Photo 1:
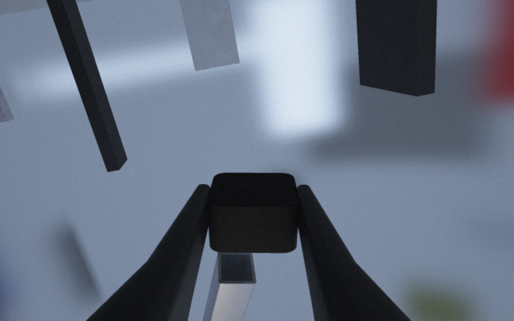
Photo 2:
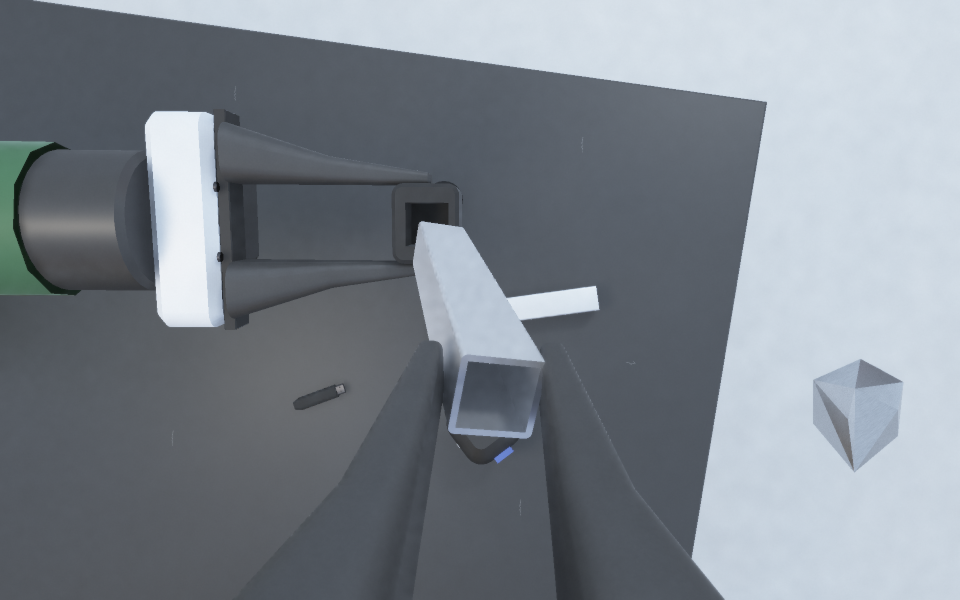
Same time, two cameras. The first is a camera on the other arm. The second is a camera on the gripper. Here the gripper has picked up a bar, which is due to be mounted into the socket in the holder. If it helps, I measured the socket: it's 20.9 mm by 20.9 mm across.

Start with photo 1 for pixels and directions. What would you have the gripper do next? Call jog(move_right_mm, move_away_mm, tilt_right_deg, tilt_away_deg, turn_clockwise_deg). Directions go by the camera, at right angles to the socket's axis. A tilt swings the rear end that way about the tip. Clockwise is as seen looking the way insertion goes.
jog(8.7, -9.0, 11, -12, -9)
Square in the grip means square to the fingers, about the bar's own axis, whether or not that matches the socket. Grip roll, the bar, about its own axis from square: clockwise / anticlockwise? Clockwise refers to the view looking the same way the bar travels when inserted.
Clockwise
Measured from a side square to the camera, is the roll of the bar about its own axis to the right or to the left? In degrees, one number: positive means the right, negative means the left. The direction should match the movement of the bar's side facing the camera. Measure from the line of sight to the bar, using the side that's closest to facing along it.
18
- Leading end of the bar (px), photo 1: [236, 267]
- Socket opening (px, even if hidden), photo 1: [253, 232]
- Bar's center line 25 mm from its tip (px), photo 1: [228, 293]
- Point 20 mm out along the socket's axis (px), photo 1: [253, 265]
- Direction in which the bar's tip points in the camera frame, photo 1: [0.21, -0.80, -0.55]
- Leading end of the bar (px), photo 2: [438, 246]
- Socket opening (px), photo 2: [427, 224]
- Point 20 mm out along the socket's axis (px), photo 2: [421, 225]
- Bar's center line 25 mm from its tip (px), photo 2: [444, 263]
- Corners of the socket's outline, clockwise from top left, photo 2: [405, 202], [448, 202], [448, 246], [405, 246]
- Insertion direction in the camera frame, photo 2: [0.03, -0.14, 0.99]
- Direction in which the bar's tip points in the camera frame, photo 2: [-0.17, -0.34, 0.92]
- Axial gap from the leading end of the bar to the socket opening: 28.9 mm
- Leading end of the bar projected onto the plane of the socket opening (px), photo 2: [444, 243]
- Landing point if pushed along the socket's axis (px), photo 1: [235, 221]
